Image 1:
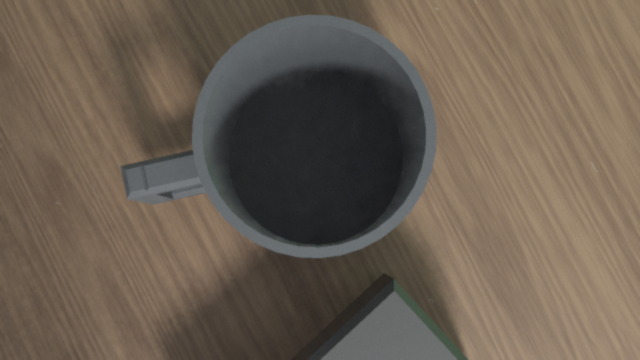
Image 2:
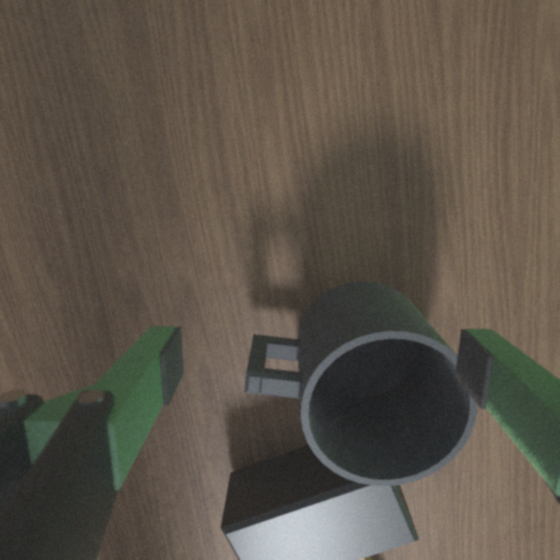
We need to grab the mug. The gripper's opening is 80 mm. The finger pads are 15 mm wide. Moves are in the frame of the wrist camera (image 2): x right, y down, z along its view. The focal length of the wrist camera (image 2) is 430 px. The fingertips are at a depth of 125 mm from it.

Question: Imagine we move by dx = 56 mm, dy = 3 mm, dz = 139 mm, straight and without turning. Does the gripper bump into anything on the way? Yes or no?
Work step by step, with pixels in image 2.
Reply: Path of the gripper's tip: (319, 351) to (389, 318)
Height above the table: 141 mm to 7 mm
After 120 mm, a finger hits the mug at (310, 347).
Answer: Yes

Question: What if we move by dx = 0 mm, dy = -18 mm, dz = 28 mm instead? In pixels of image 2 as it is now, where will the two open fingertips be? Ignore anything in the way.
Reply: (200, 288) and (424, 290)
